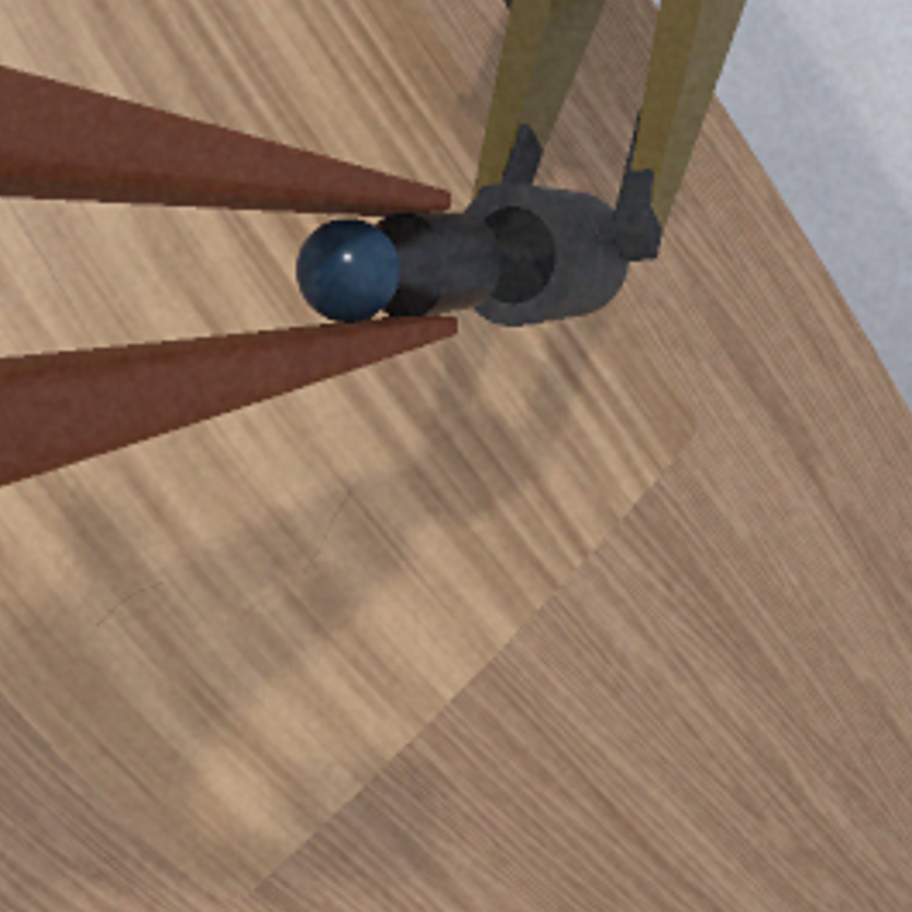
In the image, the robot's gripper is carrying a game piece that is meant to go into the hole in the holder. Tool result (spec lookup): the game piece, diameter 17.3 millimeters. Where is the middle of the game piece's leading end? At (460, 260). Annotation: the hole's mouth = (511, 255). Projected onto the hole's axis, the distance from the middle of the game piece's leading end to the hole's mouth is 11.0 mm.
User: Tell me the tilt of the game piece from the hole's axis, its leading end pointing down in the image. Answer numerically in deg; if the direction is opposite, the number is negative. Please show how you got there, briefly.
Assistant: Leading end at (460, 260)
30 mm back along its center line: (353, 270)
If it were straight, that would be at (356, 263)
The difference has a component of 6.1 px down in the image
At about 6.73 px/mm, that's 6.1 / 6.73 = 0.9 mm
Its rear end leans asin(0.9 / 30) = 2° that way, so its leading end points up in the image
=> -2

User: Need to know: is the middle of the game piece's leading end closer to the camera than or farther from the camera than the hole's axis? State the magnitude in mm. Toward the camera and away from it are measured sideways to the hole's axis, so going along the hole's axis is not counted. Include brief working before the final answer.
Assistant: Leading end at (460, 260), hole at (511, 255)
Gap along the axis ≈ 11.0 mm
Pushed straight in, it lands at (490, 260)
Its miss has a component of 21.4 px farther from the camera
Scale that way ≈ 4.74 px/mm
Offset = 21.4 / 4.74 = 4.5 mm
=> Farther, 4.5 mm
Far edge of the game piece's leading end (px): (422, 261)
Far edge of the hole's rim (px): (469, 256)
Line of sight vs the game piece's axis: 32 deg
